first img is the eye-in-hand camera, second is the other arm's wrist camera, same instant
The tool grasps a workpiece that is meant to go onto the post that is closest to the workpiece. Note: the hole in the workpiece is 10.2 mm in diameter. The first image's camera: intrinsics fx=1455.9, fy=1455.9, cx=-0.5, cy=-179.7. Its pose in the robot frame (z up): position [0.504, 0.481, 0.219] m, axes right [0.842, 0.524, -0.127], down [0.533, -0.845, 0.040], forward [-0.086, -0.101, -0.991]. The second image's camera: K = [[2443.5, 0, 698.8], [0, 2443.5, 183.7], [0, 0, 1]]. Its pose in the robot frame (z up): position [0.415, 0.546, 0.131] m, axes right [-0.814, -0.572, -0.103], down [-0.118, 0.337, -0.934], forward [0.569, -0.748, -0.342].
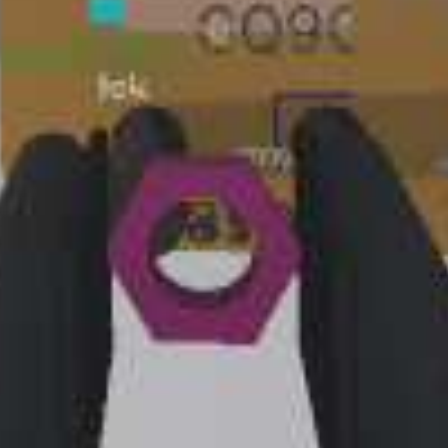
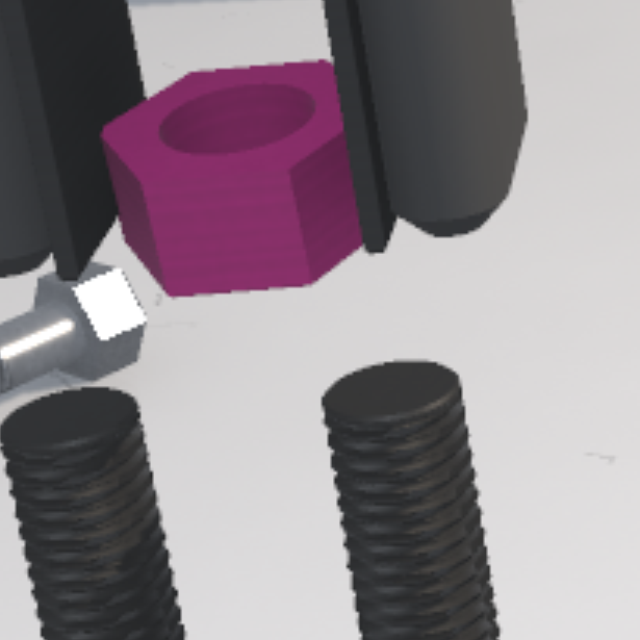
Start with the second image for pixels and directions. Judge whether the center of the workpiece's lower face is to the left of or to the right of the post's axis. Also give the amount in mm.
left, 6.7 mm

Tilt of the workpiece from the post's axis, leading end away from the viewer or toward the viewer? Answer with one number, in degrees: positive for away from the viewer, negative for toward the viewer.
8

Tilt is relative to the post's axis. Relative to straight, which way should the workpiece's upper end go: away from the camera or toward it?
Its upper end should go away from the camera.

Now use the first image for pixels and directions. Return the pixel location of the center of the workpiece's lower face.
[202, 236]

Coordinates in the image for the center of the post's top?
[141, 217]

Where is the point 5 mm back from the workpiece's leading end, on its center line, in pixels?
[202, 246]

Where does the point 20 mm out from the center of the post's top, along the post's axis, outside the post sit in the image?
[135, 283]

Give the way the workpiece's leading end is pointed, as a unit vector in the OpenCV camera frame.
[0.13, 0.09, 0.99]

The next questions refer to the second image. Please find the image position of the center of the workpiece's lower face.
[262, 232]

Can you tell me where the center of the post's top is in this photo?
[390, 387]

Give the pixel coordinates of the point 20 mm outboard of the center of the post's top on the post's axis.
[346, 113]

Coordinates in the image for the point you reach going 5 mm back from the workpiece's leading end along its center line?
[247, 166]

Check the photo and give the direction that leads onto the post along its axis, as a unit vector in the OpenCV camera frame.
[0.10, 0.93, 0.34]

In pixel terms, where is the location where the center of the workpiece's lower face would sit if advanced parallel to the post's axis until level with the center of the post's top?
[293, 409]

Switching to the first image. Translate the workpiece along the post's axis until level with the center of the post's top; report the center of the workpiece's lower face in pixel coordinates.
[200, 197]

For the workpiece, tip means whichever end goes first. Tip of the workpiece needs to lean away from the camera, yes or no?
No

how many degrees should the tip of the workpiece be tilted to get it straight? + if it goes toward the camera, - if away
+8°
